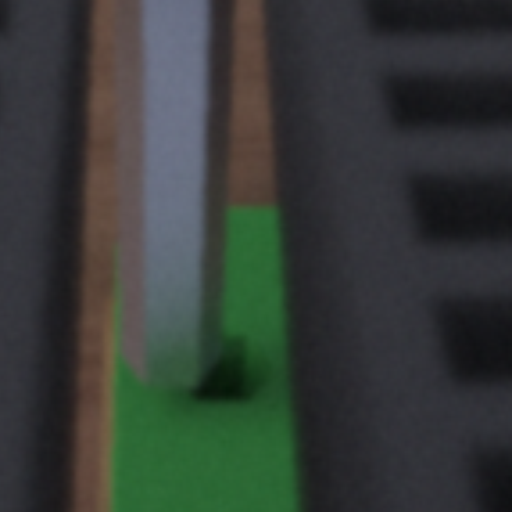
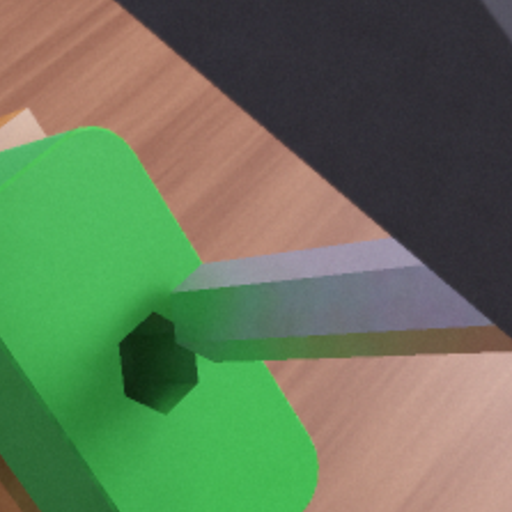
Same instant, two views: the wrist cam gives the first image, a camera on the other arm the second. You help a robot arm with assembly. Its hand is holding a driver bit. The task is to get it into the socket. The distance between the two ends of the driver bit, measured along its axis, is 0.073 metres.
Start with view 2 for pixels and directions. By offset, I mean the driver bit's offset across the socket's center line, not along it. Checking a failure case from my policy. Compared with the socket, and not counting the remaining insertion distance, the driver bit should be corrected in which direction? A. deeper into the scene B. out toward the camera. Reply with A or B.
B
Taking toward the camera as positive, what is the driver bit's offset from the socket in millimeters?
-3 mm
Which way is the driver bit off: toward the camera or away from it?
Away from the camera, 3 mm.
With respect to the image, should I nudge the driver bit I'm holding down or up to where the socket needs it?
down
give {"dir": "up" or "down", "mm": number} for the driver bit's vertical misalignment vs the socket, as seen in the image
{"dir": "up", "mm": 5}
